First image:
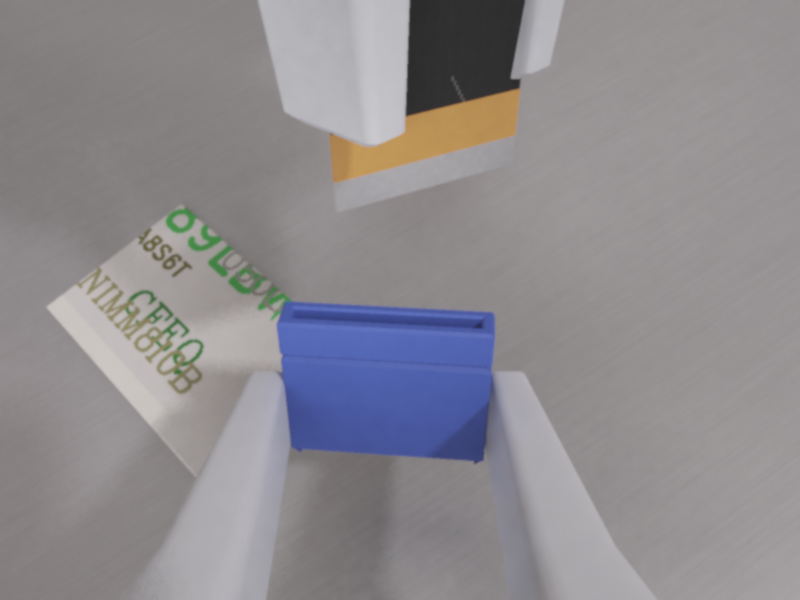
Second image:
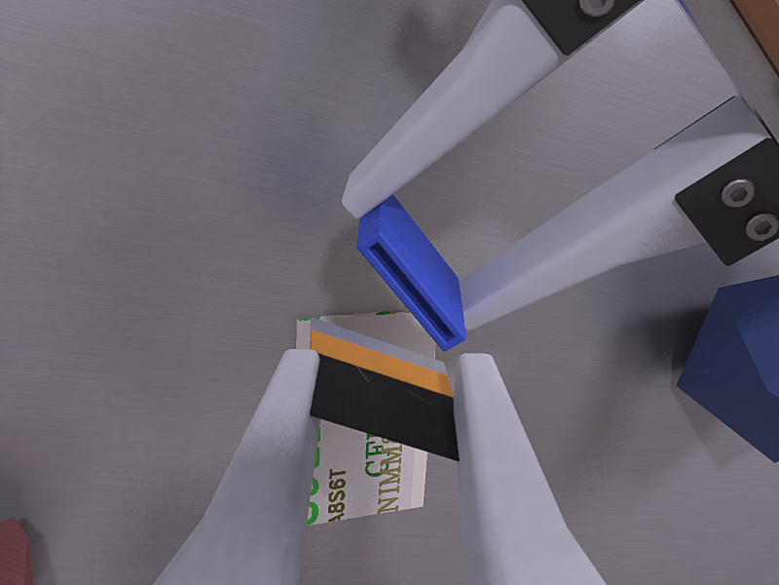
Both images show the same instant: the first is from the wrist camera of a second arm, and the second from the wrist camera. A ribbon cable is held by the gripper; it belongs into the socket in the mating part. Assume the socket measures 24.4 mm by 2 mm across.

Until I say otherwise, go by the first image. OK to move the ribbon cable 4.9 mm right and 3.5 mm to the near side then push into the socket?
No. That move goes the wrong way. Swing the ribbon cable's back end 7 degrees to the far side, pivoting on its leading end. Roll it 30 degrees clockwise, as seen from its back end. Move the ribbon cable 4.9 mm left and 3.5 mm to the near side. Then slide it straight in.
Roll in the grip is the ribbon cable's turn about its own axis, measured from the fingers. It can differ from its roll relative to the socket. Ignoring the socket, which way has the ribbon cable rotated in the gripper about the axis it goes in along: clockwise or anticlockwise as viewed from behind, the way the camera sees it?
clockwise
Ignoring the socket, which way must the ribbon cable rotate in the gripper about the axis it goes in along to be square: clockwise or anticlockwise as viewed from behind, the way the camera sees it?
anticlockwise
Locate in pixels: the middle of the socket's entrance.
(386, 317)
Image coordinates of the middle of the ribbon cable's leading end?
(426, 185)
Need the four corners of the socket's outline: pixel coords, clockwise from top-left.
(294, 307), (482, 317), (482, 327), (290, 316)
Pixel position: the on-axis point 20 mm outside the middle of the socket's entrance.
(384, 175)
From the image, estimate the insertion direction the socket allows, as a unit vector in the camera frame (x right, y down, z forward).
[0.01, 0.81, 0.59]
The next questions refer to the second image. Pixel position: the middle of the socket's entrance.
(413, 295)
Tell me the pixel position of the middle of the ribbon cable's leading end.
(378, 342)
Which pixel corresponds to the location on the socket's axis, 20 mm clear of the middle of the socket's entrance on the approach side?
(415, 361)
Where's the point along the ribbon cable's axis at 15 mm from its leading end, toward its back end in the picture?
(385, 395)
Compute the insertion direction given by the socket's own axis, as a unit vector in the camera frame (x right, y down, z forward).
[0.03, -0.51, 0.86]
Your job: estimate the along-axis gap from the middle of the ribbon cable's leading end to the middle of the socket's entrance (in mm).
16.9
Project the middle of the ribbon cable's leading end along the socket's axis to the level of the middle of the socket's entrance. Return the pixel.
(380, 288)
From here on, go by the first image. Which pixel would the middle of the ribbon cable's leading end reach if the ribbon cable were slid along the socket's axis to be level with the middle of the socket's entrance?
(424, 300)
